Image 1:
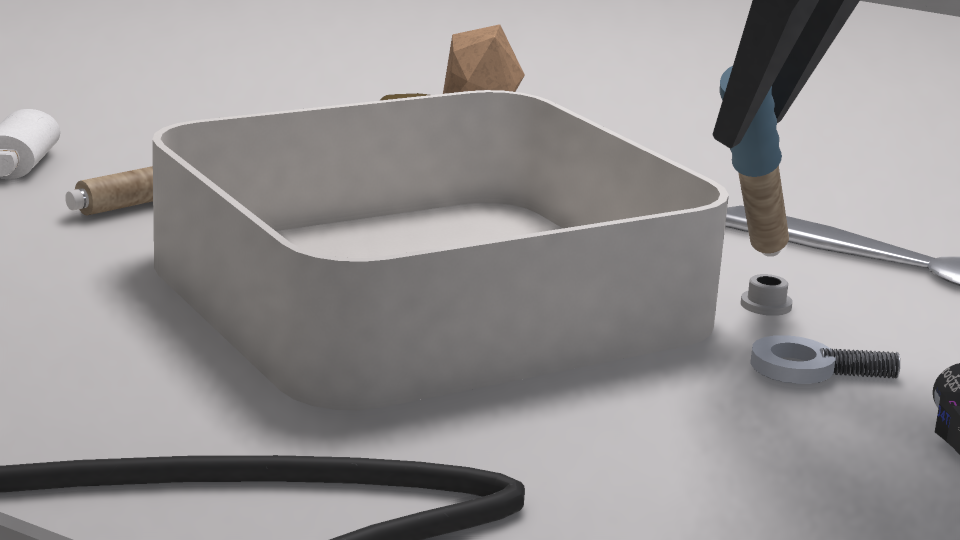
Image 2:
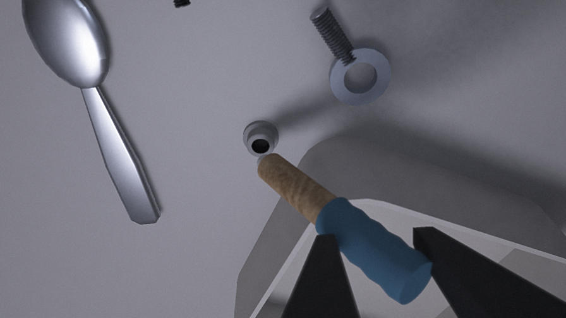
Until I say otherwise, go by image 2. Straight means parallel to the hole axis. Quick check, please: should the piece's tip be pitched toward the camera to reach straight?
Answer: Yes

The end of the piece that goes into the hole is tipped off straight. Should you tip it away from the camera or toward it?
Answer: toward

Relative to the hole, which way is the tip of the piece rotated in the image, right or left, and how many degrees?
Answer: Left, 33 degrees

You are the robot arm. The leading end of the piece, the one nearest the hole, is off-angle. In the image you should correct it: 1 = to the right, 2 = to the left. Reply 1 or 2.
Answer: 1

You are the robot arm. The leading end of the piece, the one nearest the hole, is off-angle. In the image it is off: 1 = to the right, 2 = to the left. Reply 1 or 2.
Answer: 2

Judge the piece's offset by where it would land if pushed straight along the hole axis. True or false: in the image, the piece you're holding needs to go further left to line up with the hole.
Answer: True
